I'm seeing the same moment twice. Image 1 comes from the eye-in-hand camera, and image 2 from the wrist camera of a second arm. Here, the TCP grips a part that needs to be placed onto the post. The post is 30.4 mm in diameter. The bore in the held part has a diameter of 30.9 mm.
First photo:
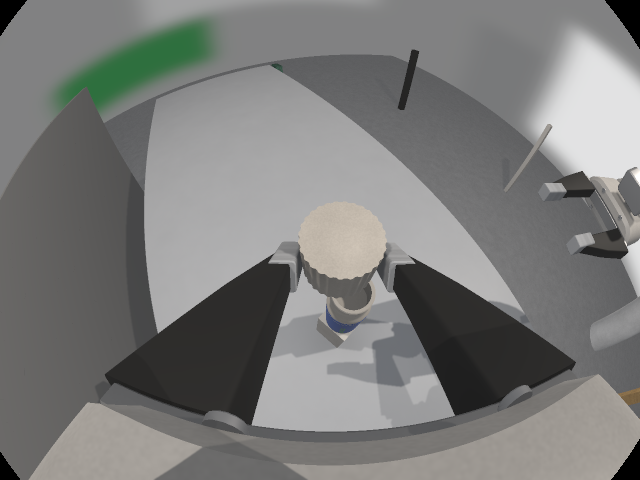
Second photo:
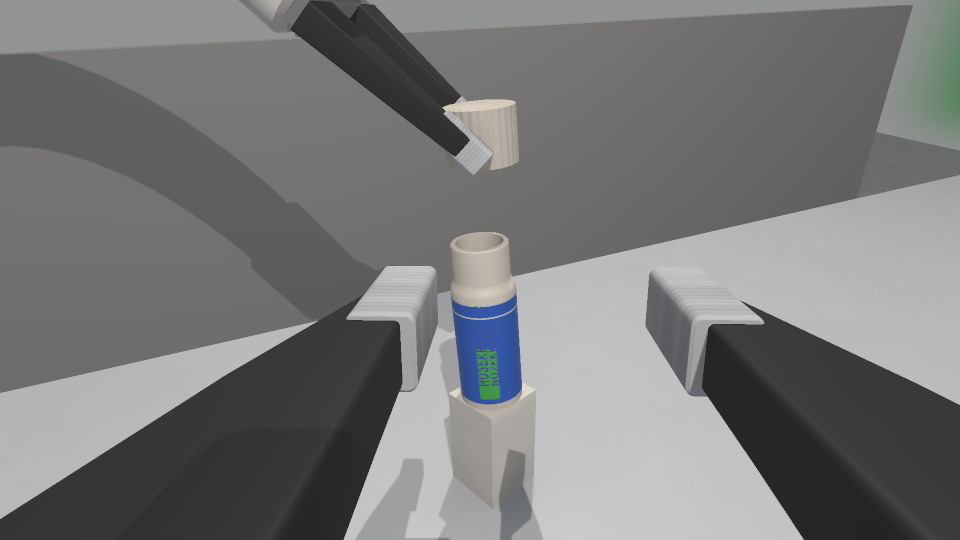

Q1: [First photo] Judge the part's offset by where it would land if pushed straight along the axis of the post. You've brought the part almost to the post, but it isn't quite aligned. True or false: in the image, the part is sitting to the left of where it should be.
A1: True
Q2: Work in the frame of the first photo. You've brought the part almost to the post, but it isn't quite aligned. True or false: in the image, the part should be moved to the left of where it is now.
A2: False
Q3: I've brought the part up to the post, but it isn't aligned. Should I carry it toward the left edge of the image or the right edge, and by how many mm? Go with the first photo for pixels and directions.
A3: The right edge, 13 mm
